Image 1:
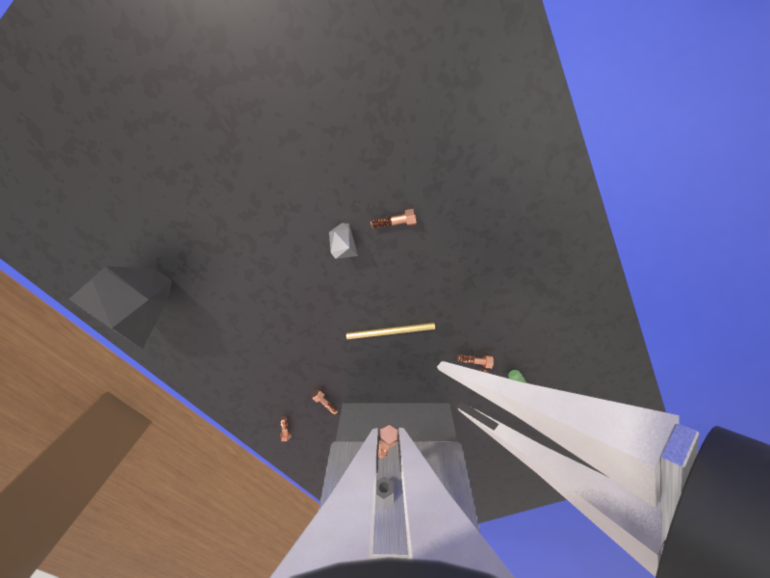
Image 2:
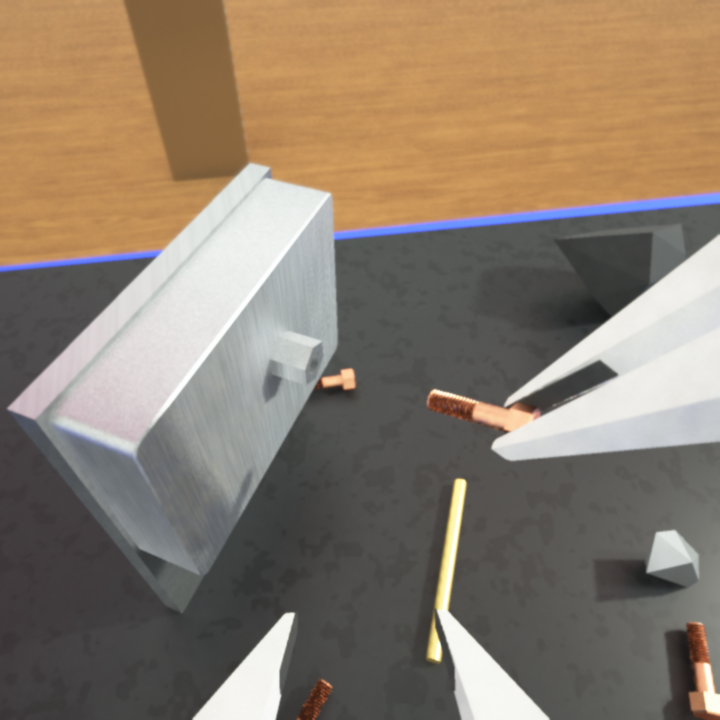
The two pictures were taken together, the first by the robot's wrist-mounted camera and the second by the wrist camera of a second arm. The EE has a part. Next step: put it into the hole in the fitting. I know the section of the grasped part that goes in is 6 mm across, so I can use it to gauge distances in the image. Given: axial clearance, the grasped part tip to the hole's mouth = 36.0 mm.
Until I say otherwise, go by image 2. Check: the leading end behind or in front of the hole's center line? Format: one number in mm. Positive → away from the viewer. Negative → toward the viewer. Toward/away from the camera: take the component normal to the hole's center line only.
0
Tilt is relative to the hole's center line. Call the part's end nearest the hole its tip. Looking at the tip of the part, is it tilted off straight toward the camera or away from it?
Away
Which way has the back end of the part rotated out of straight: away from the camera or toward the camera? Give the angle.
Toward the camera, 19°
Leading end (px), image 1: [382, 452]
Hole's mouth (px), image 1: [383, 487]
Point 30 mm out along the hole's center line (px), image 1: [382, 458]
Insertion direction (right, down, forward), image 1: [0.03, 0.87, 0.49]
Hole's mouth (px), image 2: [314, 363]
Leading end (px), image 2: [432, 399]
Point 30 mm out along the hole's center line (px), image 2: [411, 393]
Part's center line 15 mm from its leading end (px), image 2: [482, 413]
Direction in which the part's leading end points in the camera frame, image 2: [-0.82, -0.21, 0.53]
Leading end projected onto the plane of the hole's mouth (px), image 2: [314, 362]
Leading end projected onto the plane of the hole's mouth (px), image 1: [383, 487]
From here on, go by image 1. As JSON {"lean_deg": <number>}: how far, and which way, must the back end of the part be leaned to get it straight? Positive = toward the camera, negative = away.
{"lean_deg": -17}
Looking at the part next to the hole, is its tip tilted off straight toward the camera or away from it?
Its tip is tilted off away from the camera.
